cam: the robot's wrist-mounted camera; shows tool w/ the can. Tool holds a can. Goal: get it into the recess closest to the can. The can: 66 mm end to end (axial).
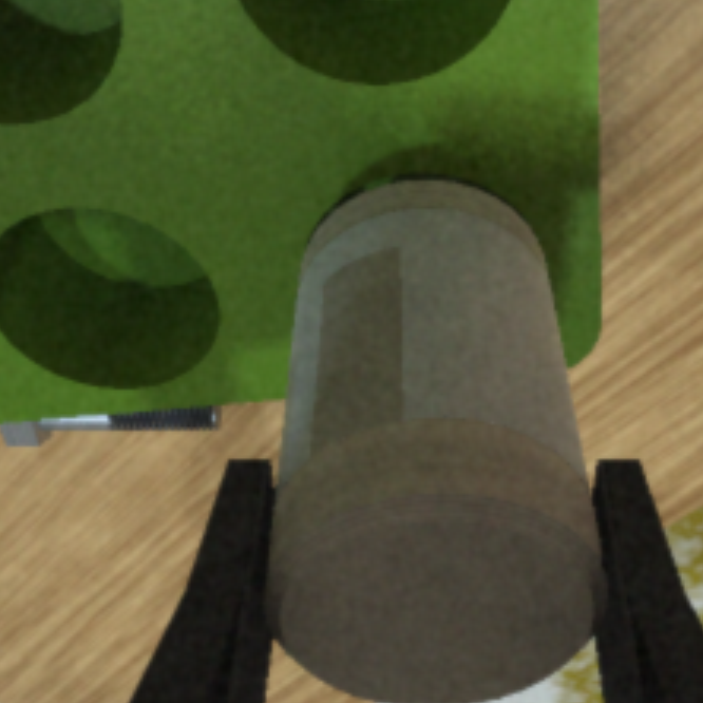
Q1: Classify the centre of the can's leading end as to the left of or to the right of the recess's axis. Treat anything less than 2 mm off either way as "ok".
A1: ok

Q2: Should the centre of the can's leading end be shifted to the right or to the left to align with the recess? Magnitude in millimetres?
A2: Left, 0.1 mm

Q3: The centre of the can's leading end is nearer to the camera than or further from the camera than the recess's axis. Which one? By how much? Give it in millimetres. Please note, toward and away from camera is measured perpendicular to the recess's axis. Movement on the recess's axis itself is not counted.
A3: Nearer, 6.3 mm

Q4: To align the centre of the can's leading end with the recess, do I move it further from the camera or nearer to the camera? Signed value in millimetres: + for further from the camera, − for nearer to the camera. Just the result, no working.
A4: 6.3

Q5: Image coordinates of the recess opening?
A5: (422, 275)

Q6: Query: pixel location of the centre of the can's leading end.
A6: (423, 278)

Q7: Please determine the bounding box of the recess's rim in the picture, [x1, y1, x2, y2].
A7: [303, 172, 542, 363]

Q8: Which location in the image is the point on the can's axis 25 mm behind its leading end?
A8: (427, 382)

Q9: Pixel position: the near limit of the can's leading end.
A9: (423, 184)

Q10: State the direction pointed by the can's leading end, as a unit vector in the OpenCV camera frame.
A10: [-0.03, -0.63, 0.77]

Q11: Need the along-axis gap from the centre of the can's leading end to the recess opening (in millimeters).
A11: 9.1 mm

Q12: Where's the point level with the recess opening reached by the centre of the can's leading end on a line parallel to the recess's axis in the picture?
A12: (423, 245)
